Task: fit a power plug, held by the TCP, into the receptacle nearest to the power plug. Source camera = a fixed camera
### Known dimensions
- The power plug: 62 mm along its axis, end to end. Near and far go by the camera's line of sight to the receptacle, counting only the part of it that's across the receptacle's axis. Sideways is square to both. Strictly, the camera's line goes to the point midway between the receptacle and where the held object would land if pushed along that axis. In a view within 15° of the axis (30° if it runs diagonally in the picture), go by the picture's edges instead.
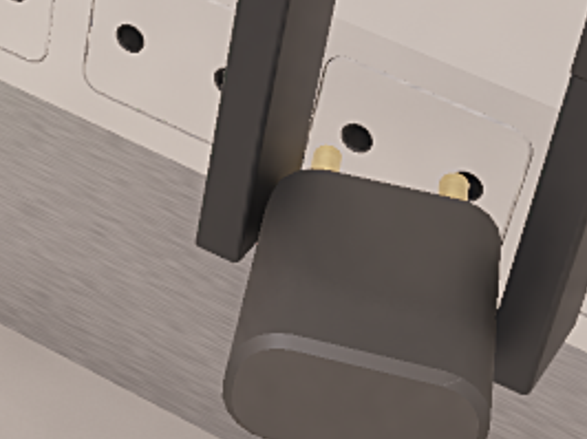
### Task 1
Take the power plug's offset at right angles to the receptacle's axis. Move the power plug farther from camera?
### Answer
Yes

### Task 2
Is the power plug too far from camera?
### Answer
No

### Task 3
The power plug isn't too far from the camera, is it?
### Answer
No, it isn't.

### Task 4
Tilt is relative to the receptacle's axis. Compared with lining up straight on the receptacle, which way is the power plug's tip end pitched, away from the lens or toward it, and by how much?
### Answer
Away from the lens, 13°

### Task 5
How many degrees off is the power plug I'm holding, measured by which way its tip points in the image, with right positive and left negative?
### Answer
-15°

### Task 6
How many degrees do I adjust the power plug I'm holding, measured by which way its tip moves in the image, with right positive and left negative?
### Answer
15°
